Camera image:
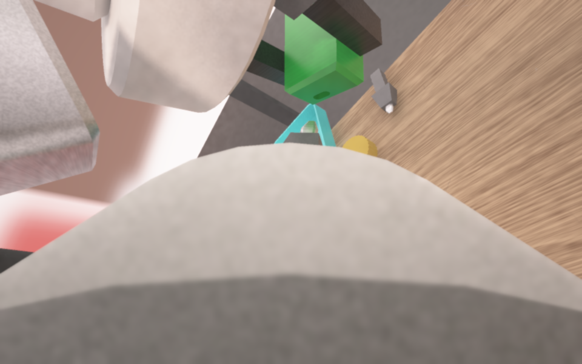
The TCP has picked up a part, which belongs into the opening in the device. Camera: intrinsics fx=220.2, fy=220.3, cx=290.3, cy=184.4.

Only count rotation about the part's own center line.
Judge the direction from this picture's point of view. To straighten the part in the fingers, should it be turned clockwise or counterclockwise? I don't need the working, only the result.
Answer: Clockwise
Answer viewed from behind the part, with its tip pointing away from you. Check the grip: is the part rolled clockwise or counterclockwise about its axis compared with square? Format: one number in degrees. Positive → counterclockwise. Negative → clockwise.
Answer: 19
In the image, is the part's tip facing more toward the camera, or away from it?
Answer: Away
